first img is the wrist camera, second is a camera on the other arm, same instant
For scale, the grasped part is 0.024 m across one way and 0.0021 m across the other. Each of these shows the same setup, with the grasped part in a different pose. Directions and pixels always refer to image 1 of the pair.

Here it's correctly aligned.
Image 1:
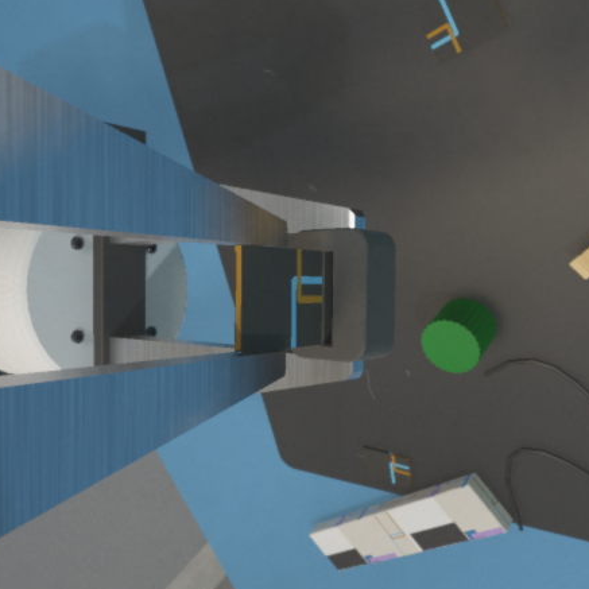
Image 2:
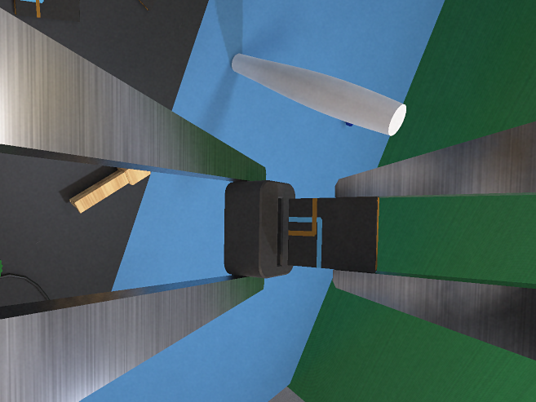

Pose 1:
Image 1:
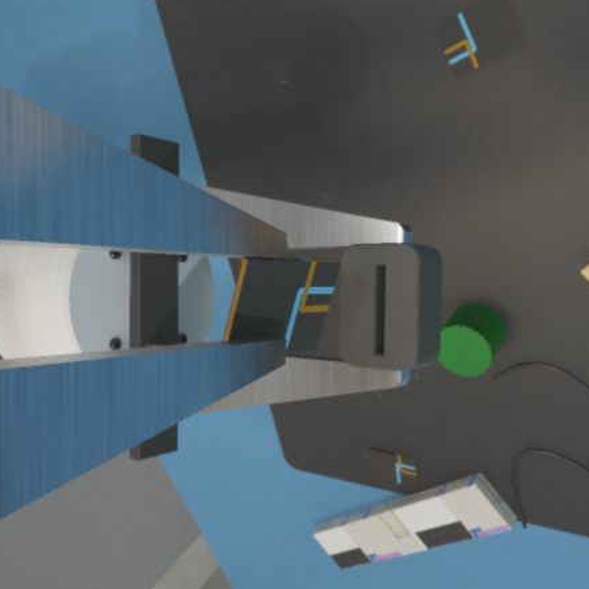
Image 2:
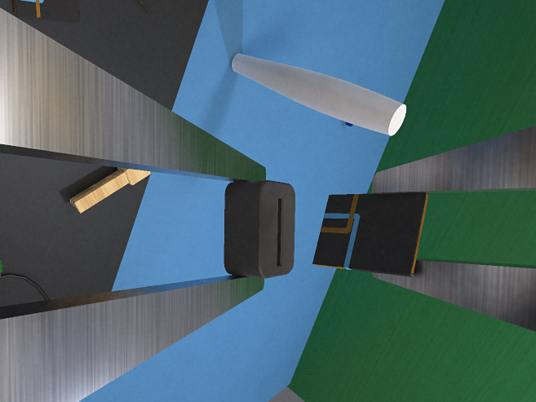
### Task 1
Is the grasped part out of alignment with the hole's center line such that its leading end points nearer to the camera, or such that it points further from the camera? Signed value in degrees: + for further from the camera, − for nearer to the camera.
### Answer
-9
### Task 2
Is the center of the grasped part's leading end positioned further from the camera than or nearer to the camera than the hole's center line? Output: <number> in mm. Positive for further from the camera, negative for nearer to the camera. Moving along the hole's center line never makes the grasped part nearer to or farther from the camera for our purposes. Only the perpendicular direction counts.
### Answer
+5.3
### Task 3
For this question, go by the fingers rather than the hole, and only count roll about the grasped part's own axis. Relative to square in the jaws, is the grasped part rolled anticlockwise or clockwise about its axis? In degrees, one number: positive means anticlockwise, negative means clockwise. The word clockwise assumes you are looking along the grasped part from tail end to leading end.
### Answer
-20
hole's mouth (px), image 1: (379, 309)
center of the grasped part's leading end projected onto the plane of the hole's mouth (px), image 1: (361, 304)

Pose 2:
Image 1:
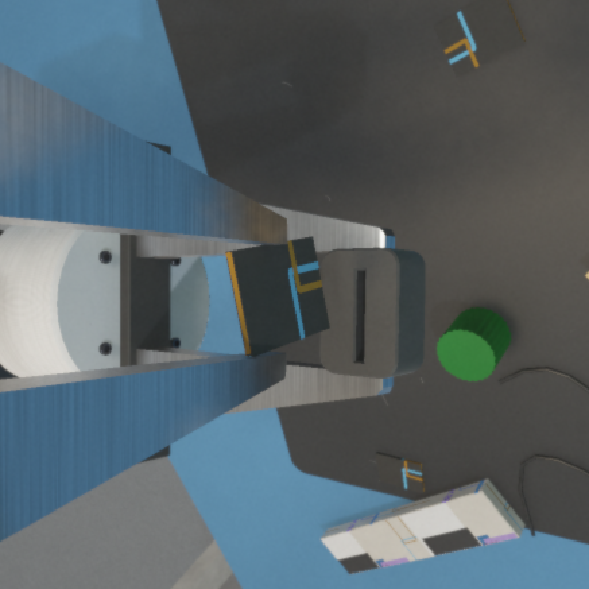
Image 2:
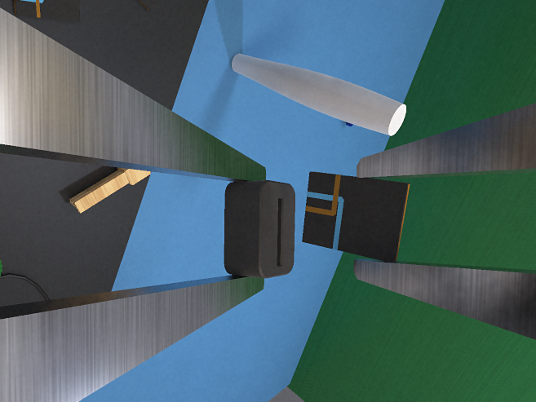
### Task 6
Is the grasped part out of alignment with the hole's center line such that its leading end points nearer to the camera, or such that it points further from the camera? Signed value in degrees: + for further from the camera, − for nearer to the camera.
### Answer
0
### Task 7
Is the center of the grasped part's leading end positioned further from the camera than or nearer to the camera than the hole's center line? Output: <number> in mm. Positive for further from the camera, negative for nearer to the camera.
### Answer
+4.2
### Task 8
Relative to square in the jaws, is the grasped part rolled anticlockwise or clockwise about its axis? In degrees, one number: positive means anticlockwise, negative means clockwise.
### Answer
+7
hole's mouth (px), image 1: (359, 315)
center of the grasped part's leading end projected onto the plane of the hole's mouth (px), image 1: (345, 283)

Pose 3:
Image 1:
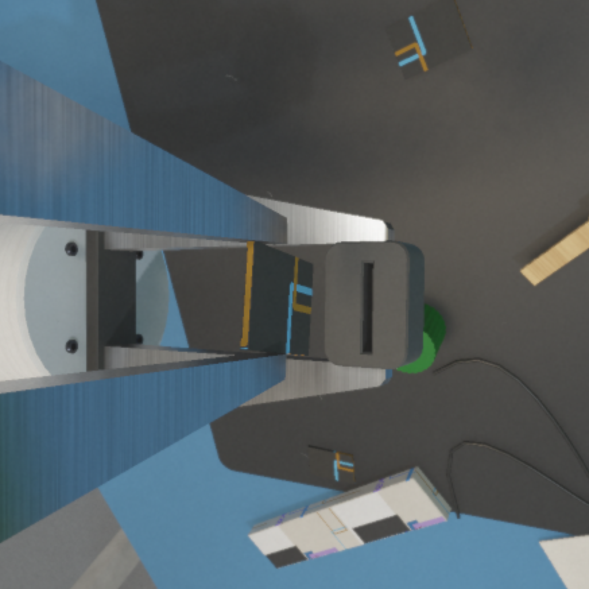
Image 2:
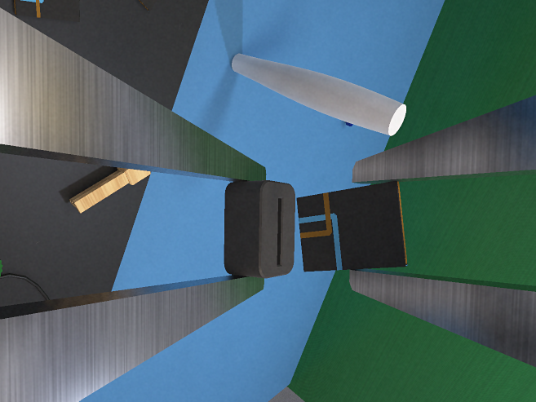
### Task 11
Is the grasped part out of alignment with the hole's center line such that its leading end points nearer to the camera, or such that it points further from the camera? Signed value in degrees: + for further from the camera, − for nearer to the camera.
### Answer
+1
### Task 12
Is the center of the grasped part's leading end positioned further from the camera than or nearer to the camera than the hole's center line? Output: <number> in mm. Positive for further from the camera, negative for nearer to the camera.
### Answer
+11.0
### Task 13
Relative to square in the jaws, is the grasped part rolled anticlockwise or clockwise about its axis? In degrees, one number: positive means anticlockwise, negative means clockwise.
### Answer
+1
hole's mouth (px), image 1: (367, 307)
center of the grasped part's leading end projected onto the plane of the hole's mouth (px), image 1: (329, 308)

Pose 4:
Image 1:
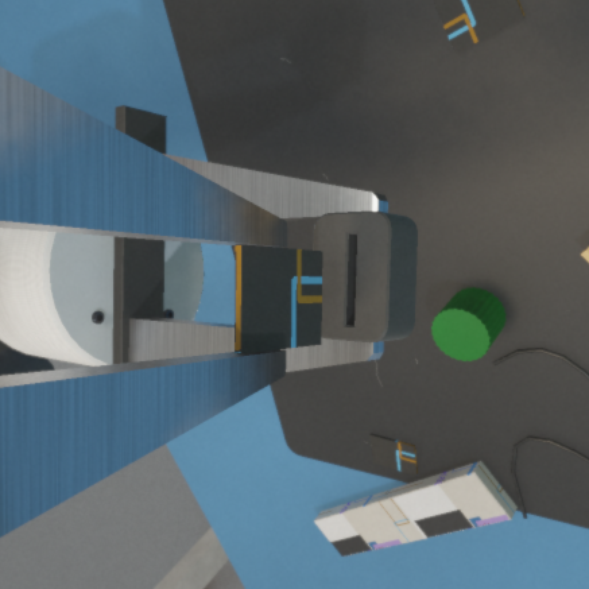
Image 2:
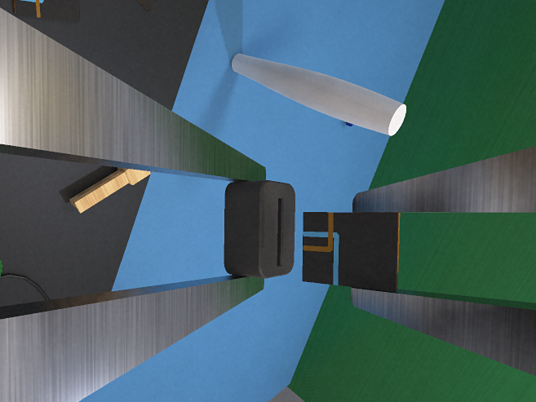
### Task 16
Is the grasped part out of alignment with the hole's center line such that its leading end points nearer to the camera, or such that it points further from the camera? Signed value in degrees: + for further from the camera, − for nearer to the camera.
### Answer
0
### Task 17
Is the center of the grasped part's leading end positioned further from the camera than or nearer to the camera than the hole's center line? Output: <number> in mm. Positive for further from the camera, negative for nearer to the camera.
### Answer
+2.6
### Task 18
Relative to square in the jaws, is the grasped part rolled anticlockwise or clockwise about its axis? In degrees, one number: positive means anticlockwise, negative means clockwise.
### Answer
0
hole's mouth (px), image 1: (350, 279)
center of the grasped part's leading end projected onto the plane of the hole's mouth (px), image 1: (342, 297)
